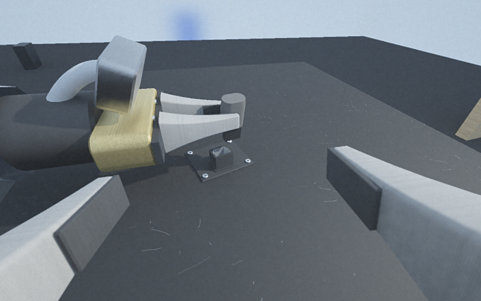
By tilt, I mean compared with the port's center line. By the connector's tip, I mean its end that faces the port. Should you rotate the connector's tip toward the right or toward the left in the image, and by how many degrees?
Toward the right, 4°

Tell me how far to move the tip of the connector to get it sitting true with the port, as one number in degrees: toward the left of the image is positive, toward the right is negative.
-4°

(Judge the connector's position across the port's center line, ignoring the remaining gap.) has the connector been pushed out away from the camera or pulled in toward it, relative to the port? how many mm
pushed out away from the camera, 5 mm

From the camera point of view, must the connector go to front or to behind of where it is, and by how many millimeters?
To front, 5 mm

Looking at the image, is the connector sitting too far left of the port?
No

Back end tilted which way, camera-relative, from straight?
Toward the camera.

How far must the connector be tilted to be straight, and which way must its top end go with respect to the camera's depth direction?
11 degrees, top end away from the camera
